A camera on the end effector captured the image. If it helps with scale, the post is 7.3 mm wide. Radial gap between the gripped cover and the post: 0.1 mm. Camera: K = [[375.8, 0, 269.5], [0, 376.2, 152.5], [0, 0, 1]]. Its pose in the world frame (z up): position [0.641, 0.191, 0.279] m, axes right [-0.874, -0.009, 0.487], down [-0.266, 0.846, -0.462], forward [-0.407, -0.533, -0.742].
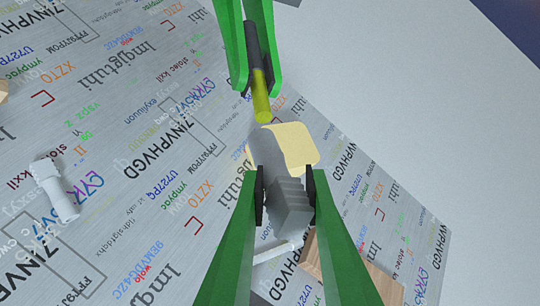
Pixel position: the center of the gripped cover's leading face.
[260, 139]

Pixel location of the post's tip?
[263, 117]

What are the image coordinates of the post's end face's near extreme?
[262, 111]

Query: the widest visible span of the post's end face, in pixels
17 px

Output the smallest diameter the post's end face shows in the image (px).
12 px

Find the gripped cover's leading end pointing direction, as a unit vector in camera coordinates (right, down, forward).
[-0.25, -0.61, 0.75]

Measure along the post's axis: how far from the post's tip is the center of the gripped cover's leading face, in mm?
10.2 mm

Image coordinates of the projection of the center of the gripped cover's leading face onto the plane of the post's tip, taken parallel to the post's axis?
[257, 120]

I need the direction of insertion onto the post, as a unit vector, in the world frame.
[0.09, -0.98, -0.15]

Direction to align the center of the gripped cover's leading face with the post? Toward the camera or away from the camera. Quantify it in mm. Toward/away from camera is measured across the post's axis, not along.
Toward, 1.2 mm

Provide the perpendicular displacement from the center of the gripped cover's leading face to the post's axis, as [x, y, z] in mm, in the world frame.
[-1.5, -0.5, 2.5]

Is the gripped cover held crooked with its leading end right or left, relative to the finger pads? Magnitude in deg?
Left, 15.4 degrees

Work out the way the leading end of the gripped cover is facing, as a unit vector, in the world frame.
[0.08, -0.91, -0.40]

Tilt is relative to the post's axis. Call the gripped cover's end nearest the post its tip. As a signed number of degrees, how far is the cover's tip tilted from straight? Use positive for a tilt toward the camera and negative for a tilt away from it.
-12.5°

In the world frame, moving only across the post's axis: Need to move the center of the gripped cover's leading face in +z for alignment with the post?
Yes

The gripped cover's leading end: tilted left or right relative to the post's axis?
Left

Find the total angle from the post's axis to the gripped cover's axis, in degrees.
14.7 degrees
